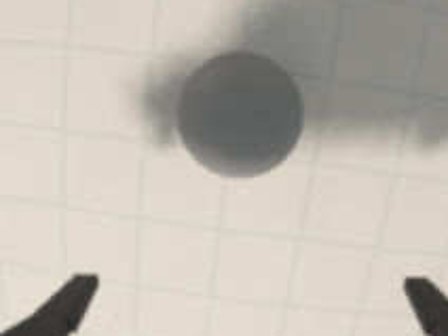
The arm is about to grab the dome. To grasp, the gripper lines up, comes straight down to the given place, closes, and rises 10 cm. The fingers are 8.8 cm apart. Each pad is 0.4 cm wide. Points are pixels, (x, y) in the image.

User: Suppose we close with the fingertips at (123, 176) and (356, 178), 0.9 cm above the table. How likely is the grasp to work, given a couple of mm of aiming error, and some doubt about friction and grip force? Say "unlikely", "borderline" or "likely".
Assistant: unlikely
